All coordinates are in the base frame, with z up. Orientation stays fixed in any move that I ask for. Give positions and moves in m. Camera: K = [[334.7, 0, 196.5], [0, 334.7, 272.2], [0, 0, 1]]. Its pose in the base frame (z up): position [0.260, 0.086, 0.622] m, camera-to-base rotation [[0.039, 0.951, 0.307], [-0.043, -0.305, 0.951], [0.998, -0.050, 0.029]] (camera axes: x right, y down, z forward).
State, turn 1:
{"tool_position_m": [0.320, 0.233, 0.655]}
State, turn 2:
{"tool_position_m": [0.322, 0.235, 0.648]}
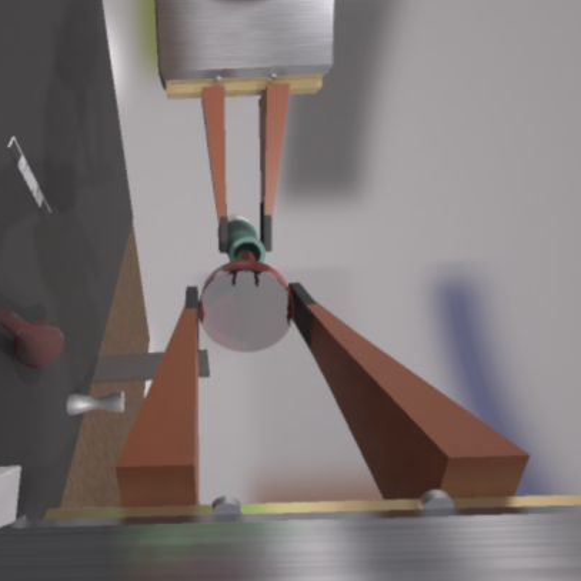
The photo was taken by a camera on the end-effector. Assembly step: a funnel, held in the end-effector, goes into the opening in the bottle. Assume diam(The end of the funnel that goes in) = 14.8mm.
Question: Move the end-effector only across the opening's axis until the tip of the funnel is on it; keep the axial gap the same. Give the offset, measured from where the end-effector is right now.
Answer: [-0.001, 0.000, 0.002]
